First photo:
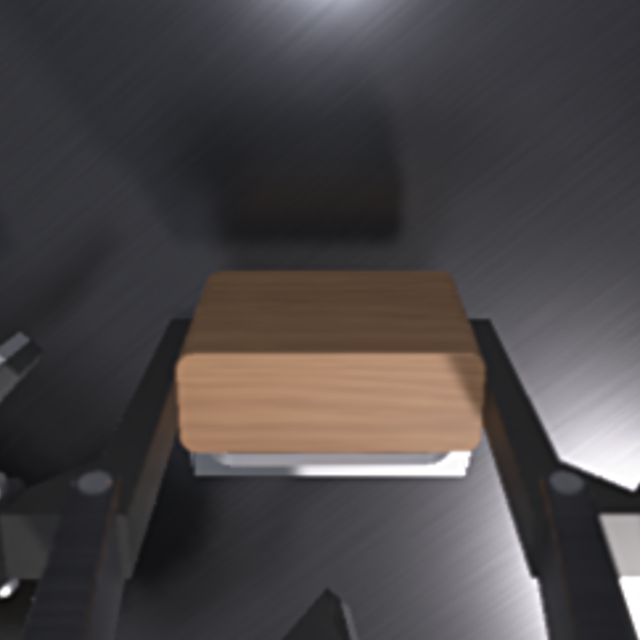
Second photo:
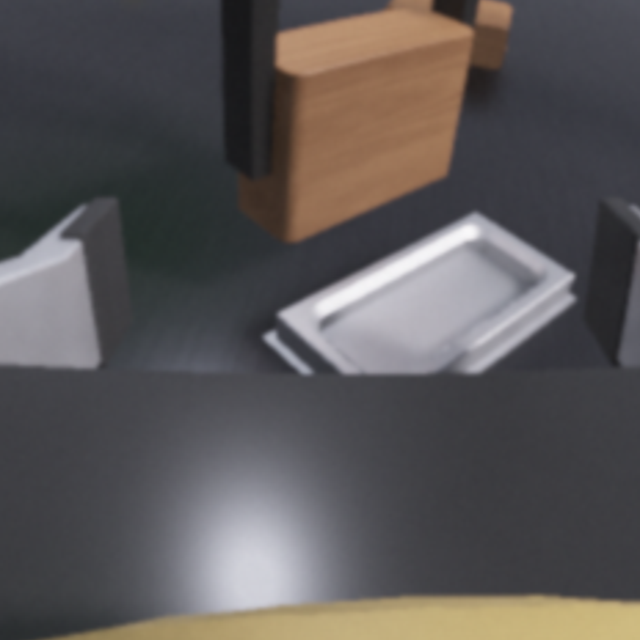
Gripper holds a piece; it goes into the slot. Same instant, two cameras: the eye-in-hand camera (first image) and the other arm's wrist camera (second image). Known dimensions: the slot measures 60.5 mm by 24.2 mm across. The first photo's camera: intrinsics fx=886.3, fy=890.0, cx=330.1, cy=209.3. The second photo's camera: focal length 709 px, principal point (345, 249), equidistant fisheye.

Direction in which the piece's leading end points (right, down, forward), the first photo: [0.00, -0.30, 0.95]
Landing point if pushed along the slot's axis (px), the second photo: (344, 224)
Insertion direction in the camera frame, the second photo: [-0.09, 0.79, 0.61]
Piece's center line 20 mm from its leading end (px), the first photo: (330, 352)
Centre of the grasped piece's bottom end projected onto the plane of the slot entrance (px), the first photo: (330, 293)
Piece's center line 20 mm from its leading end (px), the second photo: (356, 118)
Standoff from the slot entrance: 12 mm
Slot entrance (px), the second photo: (438, 293)
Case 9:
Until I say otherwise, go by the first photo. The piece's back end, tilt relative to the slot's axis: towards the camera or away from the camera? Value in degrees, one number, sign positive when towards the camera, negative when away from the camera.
0.0
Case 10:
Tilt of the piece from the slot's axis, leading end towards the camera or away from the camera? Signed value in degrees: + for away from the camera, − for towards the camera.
0.0
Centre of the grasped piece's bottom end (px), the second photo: (348, 187)
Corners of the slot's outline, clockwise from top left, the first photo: (209, 374), (450, 374), (446, 458), (213, 458)
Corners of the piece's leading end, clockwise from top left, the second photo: (232, 204), (397, 141), (451, 173), (285, 247)
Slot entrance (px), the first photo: (329, 417)
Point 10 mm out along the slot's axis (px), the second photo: (446, 260)
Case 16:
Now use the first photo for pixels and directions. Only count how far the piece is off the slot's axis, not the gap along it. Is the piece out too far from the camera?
No
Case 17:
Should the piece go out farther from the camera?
Yes
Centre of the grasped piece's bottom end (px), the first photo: (330, 313)
